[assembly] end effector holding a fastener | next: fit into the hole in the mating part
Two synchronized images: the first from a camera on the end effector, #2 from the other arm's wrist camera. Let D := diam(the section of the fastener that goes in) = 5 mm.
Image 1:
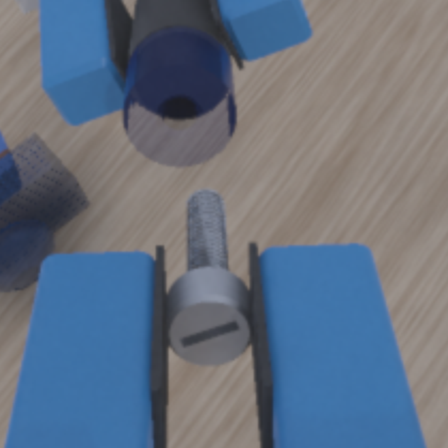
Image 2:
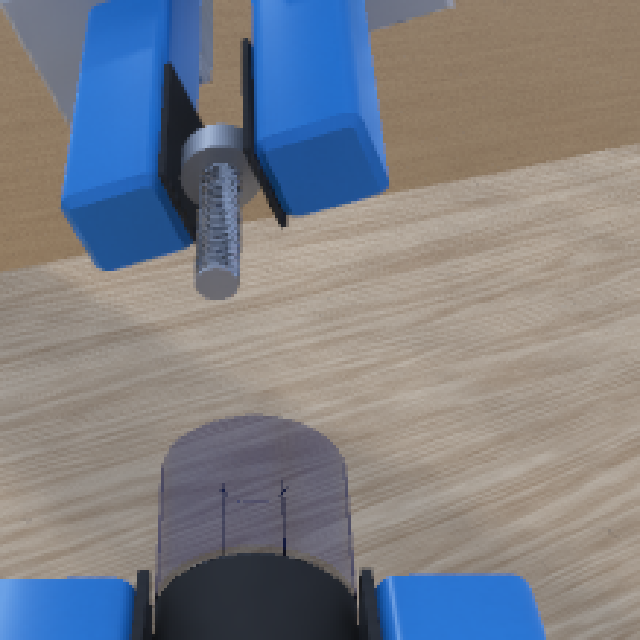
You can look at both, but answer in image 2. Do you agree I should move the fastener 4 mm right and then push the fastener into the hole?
Not yet. Swing the fastener's back end 2.0 degrees toward the camera, pivoting on its tip. Then make that move, and guide it straight in.

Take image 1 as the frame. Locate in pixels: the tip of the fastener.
[205, 204]

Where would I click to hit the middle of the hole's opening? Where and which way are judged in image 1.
[179, 116]

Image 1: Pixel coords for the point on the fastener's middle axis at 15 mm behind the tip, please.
[208, 282]

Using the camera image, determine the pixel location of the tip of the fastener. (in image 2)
[216, 284]

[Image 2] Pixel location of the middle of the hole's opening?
[253, 477]

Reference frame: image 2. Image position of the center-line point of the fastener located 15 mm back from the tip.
[220, 197]

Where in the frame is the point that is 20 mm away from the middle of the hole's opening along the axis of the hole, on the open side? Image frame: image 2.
[251, 323]

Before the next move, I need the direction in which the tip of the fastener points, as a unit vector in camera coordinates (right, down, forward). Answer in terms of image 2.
[-0.02, 0.57, -0.82]

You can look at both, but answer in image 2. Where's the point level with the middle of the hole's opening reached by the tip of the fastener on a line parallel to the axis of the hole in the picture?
[214, 477]

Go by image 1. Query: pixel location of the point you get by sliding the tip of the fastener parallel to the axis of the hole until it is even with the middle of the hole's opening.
[202, 108]
